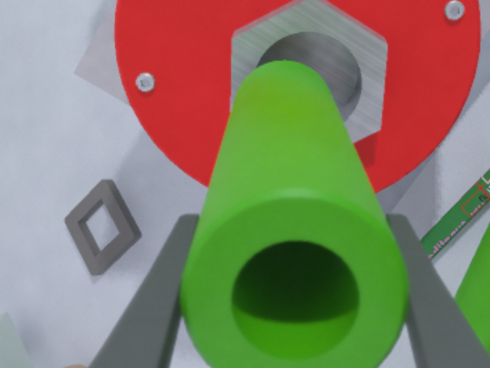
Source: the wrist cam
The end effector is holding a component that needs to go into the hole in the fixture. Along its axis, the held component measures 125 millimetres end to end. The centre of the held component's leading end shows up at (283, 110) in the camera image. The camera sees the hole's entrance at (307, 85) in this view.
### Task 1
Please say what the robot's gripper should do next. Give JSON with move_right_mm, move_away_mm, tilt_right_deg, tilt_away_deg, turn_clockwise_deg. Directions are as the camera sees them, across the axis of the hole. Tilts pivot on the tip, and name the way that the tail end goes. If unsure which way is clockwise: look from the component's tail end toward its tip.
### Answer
{"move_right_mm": 6.9, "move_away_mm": -5.1, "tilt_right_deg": -1, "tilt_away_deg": 8, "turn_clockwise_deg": 0}

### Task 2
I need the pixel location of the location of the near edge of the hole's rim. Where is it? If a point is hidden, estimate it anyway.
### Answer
(307, 31)

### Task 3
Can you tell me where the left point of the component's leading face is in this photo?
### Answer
(233, 111)

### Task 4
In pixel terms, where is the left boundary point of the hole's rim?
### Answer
(253, 85)

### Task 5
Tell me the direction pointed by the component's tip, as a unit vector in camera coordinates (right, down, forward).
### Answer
[-0.02, -0.20, 0.98]

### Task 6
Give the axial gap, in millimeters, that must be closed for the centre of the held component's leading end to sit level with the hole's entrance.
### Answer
7.3 mm

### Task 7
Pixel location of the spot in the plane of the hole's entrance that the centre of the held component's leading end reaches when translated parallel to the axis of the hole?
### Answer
(283, 102)

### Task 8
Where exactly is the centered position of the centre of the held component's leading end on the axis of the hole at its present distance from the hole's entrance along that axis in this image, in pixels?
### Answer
(308, 92)
